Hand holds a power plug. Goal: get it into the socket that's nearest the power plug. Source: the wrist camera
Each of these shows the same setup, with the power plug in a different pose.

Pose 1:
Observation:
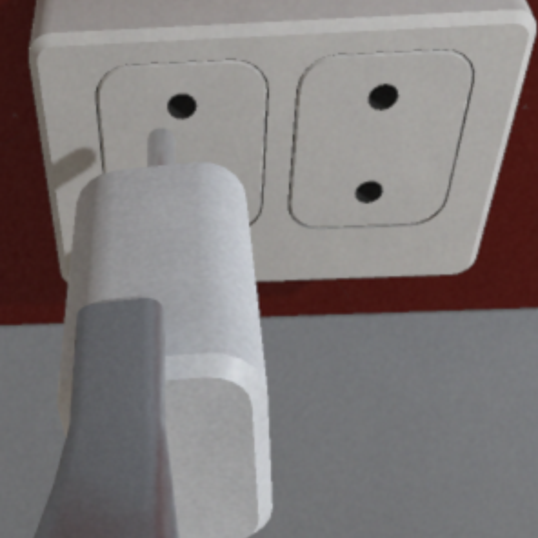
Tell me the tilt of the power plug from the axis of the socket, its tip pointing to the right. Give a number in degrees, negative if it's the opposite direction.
0

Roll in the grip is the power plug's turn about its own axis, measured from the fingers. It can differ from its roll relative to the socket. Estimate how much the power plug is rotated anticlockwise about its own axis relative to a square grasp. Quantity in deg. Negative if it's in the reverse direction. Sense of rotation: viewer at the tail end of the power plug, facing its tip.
-3
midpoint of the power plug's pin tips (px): [167, 189]
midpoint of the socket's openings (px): [183, 155]

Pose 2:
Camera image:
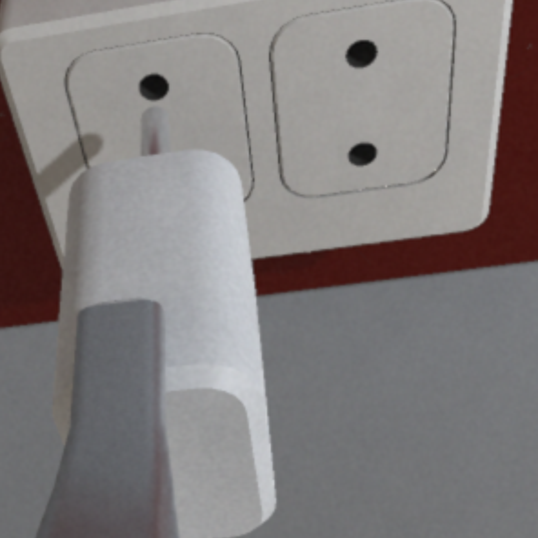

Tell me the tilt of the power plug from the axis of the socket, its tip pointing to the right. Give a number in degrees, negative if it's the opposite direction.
0

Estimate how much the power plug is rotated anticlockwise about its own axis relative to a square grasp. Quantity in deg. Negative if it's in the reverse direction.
0

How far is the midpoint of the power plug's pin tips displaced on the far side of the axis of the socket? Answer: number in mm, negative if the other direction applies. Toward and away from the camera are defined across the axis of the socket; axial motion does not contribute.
0.0
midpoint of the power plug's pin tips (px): [164, 166]
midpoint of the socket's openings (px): [163, 136]

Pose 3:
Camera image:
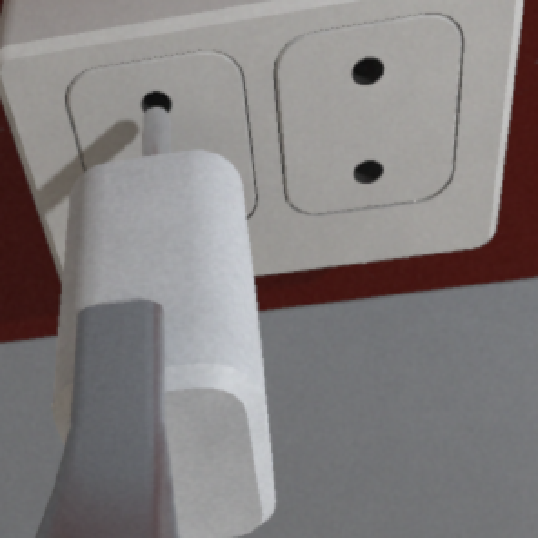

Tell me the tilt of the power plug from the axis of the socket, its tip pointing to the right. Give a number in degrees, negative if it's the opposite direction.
0

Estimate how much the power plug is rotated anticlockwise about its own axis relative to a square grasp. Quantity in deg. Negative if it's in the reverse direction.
0

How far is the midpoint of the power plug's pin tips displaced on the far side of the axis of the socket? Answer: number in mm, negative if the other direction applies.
0.0
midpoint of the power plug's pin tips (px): [165, 167]
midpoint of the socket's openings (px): [165, 154]
